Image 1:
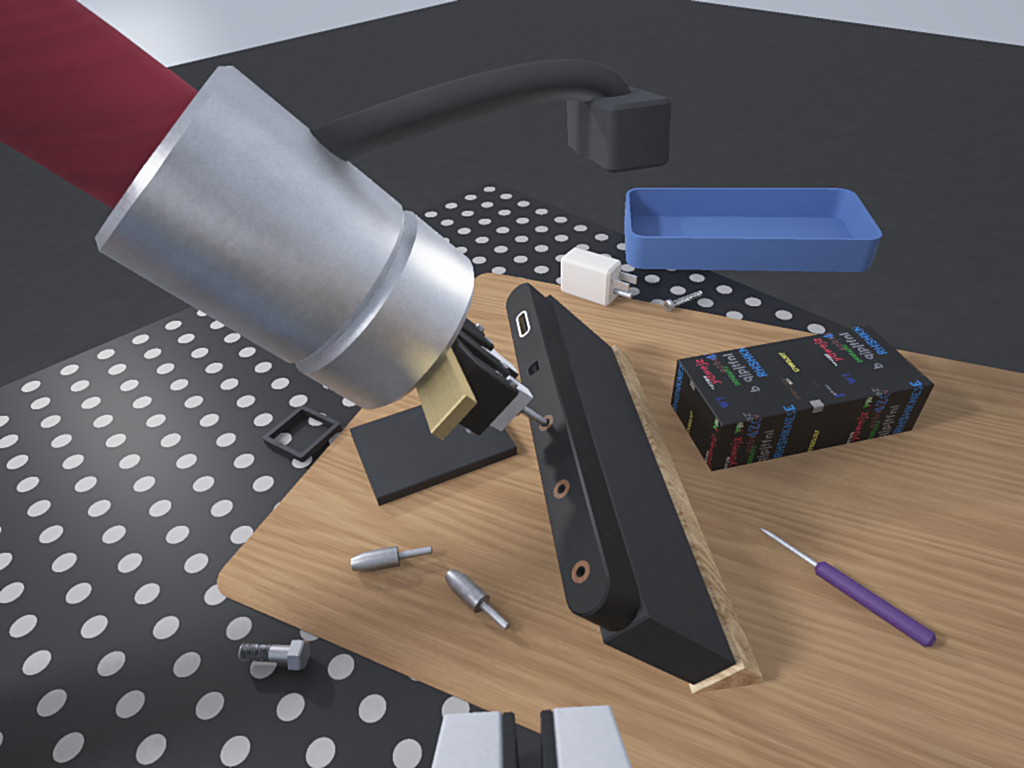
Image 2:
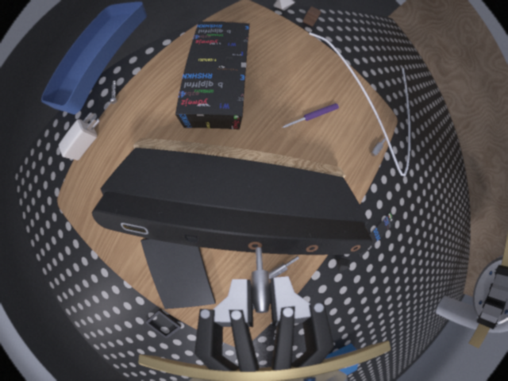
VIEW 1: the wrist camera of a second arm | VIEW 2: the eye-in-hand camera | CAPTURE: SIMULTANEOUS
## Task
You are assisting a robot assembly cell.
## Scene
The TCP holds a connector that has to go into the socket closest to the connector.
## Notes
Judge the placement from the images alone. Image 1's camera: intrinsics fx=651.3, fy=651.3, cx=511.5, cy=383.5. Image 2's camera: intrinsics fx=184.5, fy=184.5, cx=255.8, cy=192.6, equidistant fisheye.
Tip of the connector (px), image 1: (544, 423)
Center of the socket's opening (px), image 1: (546, 422)
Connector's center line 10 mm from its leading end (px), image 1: (530, 414)
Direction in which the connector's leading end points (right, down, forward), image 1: [0.70, 0.48, 0.53]
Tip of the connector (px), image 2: (258, 248)
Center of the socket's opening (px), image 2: (255, 245)
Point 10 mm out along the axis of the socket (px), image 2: (255, 258)
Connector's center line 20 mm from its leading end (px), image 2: (260, 276)
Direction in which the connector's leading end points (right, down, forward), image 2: [-0.04, -0.67, 0.74]
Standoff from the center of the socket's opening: 2.0 mm
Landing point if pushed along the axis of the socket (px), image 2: (258, 245)
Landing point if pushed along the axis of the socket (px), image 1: (547, 425)
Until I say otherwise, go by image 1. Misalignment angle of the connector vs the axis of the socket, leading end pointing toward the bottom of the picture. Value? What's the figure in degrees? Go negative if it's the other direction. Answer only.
-1
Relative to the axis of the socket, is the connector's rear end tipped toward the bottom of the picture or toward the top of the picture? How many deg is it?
1 degree down
